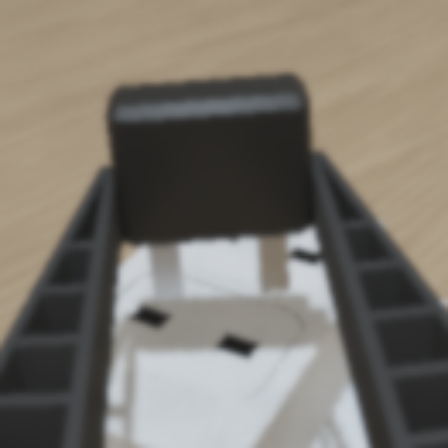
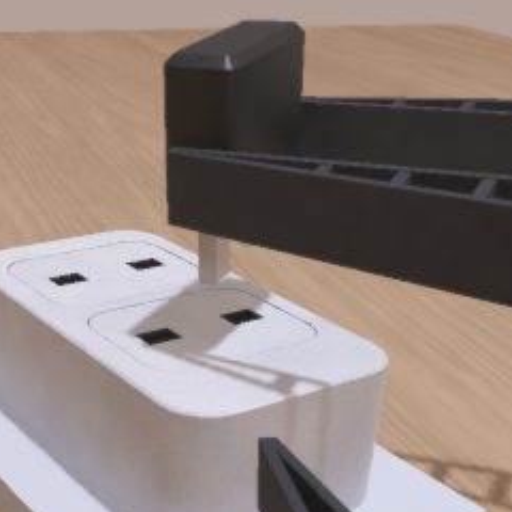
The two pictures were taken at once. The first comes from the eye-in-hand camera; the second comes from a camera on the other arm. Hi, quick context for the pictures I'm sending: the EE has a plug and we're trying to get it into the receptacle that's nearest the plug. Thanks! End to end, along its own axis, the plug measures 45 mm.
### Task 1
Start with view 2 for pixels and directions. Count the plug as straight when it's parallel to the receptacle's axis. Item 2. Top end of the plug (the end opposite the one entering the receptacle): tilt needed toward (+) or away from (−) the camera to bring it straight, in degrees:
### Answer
-3°

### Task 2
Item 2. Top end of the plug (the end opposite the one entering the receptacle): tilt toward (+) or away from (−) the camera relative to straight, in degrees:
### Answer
3°

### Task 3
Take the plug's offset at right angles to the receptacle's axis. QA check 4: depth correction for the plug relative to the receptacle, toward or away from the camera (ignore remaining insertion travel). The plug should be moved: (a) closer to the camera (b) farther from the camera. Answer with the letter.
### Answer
a

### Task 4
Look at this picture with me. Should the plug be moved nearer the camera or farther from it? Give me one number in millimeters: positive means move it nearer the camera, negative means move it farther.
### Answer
+4.2 mm

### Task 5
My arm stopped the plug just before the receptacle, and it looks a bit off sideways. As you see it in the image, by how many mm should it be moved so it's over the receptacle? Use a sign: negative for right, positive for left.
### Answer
+6.1 mm

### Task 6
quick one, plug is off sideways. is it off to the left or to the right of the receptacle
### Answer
to the right

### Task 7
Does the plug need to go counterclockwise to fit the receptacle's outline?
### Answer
No

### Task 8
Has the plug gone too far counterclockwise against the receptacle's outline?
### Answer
Yes

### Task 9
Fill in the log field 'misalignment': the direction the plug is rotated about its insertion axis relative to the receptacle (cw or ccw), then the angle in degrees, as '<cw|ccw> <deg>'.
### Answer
ccw 30

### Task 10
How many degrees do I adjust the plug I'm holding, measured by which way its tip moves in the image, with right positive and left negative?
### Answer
-4°

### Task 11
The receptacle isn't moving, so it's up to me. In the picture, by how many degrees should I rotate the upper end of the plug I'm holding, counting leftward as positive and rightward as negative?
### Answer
-4°

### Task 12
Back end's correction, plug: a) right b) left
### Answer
a
